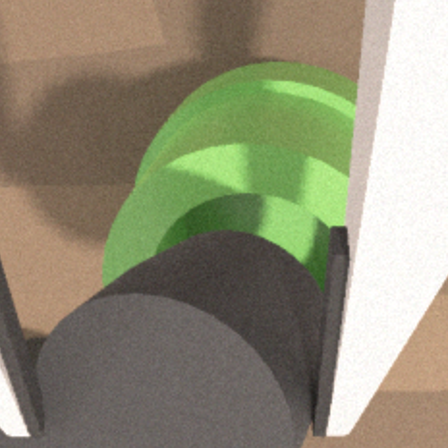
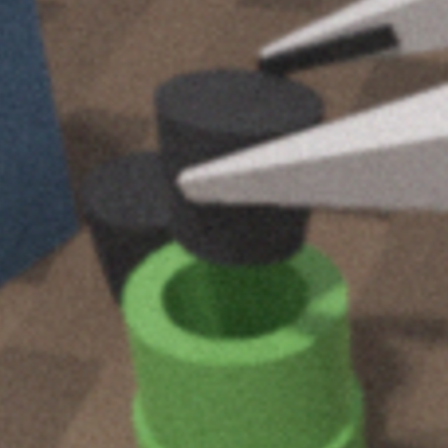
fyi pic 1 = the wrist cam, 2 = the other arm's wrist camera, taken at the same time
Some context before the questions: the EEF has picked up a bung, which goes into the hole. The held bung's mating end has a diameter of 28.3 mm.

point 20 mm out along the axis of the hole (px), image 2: (225, 203)
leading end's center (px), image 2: (239, 237)
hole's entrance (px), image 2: (235, 295)
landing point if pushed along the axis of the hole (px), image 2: (246, 297)
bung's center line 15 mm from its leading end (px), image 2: (239, 159)
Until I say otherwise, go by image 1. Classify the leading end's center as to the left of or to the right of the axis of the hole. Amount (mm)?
left, 0.7 mm
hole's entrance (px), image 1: (252, 290)
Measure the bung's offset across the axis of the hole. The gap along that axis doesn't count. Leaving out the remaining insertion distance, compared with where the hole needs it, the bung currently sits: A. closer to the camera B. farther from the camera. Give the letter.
A
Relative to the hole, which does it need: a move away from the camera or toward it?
away
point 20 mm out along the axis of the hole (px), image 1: (230, 361)
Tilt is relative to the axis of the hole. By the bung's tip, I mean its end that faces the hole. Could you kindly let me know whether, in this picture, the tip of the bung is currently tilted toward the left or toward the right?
The tip is tilted toward the right.
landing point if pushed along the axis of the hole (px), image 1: (251, 276)
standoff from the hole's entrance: 13.2 mm
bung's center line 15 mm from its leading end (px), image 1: (194, 376)
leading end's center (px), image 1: (237, 320)
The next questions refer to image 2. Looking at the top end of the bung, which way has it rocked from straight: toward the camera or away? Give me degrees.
Away from the camera, 9°
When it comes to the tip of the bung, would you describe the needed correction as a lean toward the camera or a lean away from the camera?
Away
